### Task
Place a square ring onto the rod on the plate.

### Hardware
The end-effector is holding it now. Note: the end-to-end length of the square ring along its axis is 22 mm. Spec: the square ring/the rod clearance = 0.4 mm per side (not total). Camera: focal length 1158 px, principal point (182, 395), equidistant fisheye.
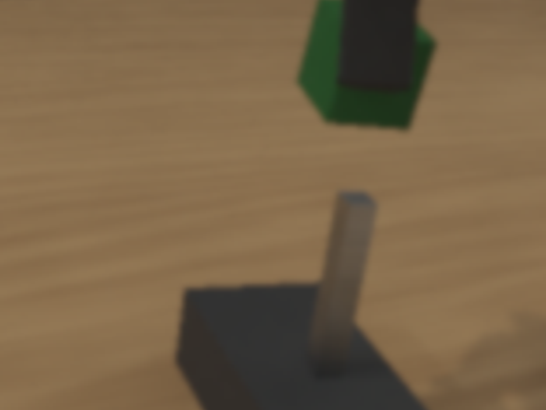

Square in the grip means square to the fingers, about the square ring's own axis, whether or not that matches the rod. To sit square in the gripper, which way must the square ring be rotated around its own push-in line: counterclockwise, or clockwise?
It must be rotated clockwise, by 24 degrees.

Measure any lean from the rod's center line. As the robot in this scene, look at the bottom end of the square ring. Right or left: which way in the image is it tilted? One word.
left

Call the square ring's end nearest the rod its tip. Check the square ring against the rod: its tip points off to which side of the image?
Left

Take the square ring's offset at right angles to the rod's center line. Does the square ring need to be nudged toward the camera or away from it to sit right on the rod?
Toward it

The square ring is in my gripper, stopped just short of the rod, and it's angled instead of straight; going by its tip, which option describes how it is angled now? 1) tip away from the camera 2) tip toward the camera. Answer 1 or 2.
1

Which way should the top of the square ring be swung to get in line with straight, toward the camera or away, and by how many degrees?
Away from the camera, 6°

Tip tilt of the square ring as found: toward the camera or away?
As found, the tip is tilted 6° away from the camera.

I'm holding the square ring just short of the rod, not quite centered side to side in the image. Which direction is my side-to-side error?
Leftward.

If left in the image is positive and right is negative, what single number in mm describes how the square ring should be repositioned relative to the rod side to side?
-4.9 mm

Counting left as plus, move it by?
-4.9 mm
